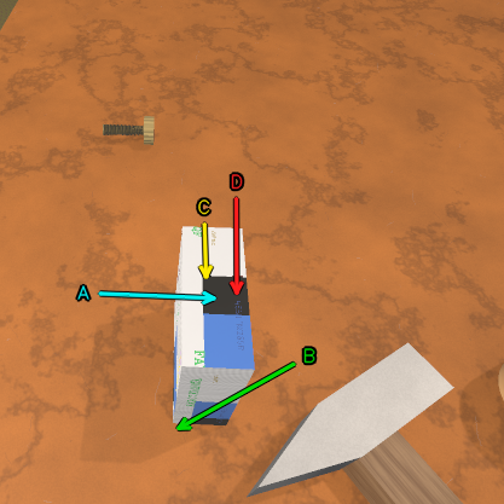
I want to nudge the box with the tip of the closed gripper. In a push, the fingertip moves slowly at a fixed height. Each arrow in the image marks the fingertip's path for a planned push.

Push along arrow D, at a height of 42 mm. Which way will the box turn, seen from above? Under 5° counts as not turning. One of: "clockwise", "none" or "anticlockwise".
clockwise
